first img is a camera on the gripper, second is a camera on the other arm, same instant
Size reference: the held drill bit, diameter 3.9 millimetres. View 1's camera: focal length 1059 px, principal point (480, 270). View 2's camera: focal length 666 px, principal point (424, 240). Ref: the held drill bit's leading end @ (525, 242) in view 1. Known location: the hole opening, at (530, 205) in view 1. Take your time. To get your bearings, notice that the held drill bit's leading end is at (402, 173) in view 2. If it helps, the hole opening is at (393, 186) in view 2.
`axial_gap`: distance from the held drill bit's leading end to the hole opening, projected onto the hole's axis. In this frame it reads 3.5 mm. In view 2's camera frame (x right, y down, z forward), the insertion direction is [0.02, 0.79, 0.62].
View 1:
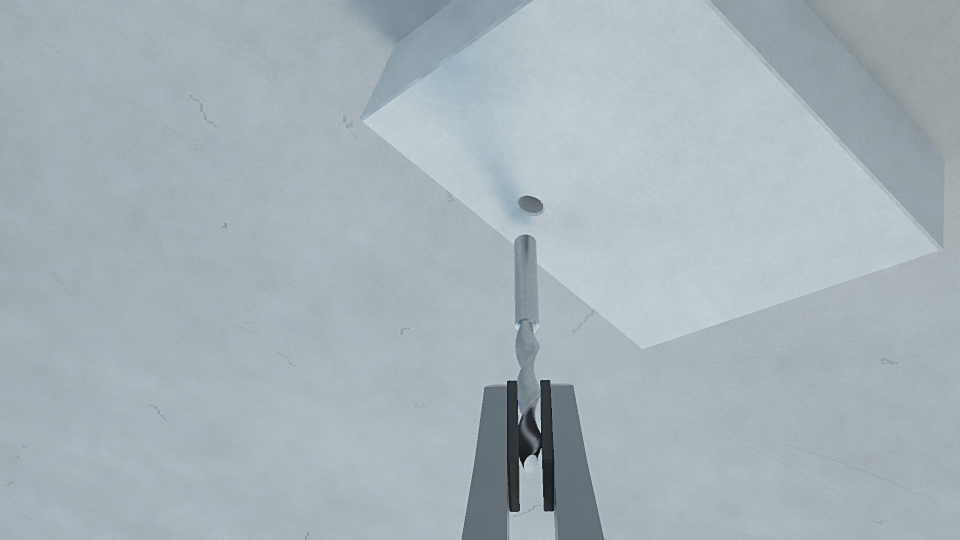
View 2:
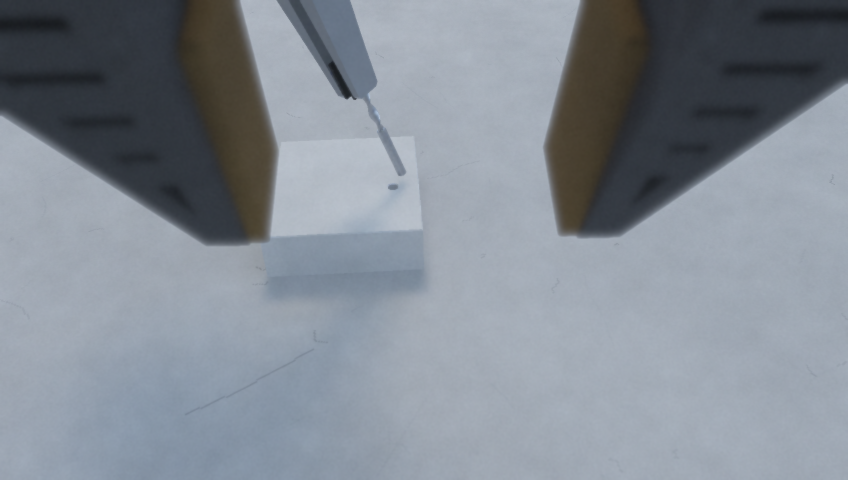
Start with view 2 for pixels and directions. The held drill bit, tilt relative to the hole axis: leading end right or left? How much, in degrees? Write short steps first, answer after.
Leading end at (402, 173)
30 mm back along its center line: (373, 114)
If it were straight, that would be at (399, 109)
The difference has a component of 26.0 px left
At about 2.52 px/mm, that's 26.0 / 2.52 = 10.3 mm
Its tail end leans asin(10.3 / 30) = 20° that way, so its leading end points right
So: Right, 20°
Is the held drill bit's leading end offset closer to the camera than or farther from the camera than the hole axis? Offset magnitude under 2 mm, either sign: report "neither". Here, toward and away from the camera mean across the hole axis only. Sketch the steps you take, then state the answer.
View 2: leading end at (402, 173), hole at (393, 186)
View 1: leading end at (525, 242), hole at (530, 205)
Let g be the gap along the axis, d the offset away from view 2's camera, and s the offset to the right in view 2
s ≈ 4.2 mm
In view 2 it looks 5.1 mm out along the axis: 0.84 g + 0.55 d = 5.1
In view 1 it looks 1.1 mm across the axis (right is positive): 0.84 d - 0.54 s = 1.1
Solving: g = 3.4 mm, d = 4.0 mm
So: Farther
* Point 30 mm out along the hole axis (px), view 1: (484, 345)
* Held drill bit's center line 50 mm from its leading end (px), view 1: (530, 457)
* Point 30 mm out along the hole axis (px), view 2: (389, 122)
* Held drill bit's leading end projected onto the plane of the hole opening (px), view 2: (402, 180)
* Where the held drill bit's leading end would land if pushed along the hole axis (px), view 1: (529, 227)
